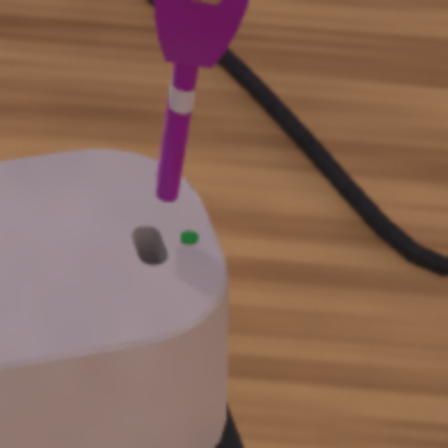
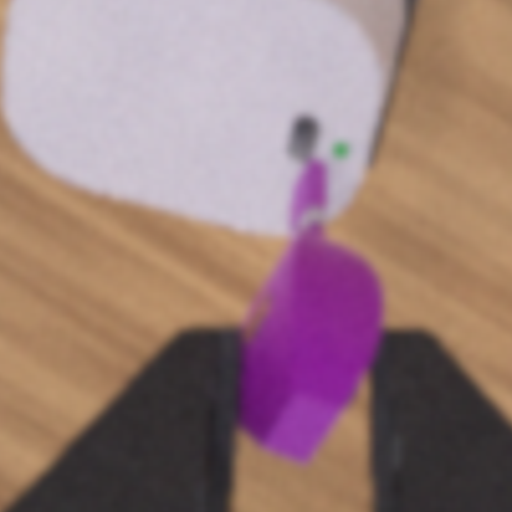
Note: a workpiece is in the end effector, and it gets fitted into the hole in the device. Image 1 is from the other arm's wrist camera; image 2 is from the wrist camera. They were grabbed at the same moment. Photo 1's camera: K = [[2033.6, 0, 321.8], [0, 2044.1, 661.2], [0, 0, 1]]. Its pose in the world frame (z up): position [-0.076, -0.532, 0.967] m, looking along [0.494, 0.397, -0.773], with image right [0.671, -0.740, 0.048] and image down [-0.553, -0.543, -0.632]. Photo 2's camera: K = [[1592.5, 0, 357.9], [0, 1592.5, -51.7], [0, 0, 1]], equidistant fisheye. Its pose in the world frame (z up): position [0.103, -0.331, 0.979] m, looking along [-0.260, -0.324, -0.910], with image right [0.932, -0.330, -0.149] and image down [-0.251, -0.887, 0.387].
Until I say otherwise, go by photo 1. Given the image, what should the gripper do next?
Tilt the workpiece's tail end 8.2 degrees left and 4.2 degrees towards the camera, pivoting on its tip. Turn it 16.0 degrees counterclockwise, as seen from its tail end. Move the workpiece 2.0 mm left. Then guide it straight in.

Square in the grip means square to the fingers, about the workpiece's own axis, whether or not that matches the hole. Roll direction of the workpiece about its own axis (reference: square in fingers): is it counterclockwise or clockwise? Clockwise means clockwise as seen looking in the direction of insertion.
clockwise

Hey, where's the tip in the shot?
[167, 187]

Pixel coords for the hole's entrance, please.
[149, 245]

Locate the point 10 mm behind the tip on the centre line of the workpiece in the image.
[180, 103]

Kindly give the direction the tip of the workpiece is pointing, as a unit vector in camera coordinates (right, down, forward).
[-0.18, 0.68, 0.71]

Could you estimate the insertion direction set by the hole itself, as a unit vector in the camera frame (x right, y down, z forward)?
[-0.05, 0.63, 0.77]

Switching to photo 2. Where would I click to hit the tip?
[309, 178]

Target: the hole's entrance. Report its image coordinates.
[303, 139]

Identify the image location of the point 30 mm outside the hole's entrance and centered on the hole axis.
[248, 289]

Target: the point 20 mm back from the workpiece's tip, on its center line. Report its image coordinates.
[305, 281]

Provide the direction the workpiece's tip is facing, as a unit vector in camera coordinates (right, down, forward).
[-0.01, -0.39, 0.92]

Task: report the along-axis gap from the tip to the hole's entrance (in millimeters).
7.4

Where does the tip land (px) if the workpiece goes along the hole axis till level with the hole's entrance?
[320, 144]

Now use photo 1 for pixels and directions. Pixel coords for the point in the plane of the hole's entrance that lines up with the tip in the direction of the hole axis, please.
[167, 243]

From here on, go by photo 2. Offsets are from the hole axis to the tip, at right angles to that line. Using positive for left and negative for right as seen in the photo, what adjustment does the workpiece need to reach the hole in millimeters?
+2.0 mm

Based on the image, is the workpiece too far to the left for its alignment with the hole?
No

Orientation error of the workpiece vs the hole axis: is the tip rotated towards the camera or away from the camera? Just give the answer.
away
